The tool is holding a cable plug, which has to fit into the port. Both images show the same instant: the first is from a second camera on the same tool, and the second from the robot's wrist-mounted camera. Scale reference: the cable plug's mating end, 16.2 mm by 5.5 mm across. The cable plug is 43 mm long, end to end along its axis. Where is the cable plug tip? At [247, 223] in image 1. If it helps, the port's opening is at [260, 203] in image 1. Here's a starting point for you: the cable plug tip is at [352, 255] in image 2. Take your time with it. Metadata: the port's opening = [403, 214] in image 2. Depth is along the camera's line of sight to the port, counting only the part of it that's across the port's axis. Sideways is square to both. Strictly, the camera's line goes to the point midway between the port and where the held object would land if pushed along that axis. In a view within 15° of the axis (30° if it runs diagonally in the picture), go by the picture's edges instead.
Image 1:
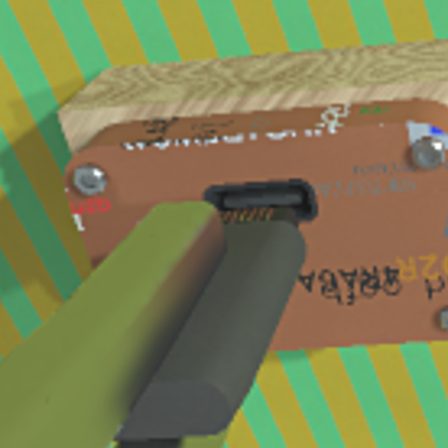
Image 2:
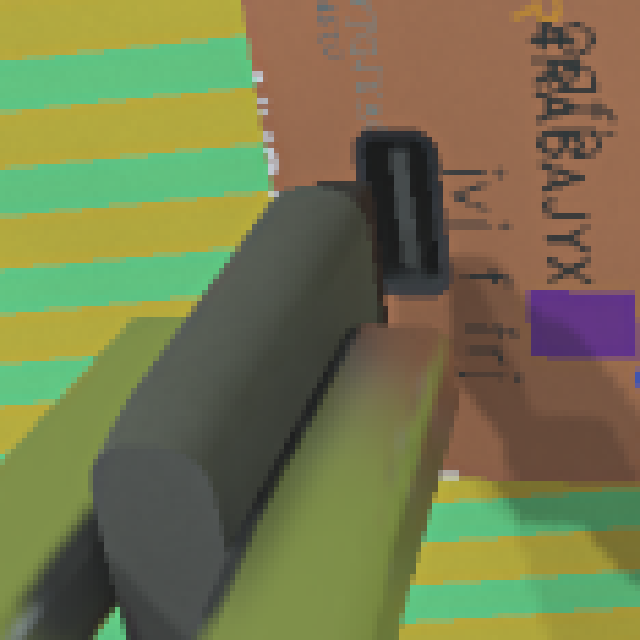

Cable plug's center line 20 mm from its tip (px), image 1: [205, 298]
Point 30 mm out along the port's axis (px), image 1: [201, 311]
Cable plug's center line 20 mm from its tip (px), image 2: [279, 379]
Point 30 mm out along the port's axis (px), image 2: [303, 392]
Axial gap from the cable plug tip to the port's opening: 10 mm
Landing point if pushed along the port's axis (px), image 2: [382, 205]
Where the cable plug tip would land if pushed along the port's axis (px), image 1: [264, 193]
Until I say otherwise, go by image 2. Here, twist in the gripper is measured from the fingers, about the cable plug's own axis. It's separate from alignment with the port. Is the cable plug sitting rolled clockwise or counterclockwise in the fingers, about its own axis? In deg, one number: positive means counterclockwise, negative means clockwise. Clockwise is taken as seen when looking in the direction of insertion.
0
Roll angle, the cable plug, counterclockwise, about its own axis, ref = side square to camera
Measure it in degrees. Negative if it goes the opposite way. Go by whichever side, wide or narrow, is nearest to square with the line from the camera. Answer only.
32
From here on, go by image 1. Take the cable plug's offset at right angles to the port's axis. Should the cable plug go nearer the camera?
No
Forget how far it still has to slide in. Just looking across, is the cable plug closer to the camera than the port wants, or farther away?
closer
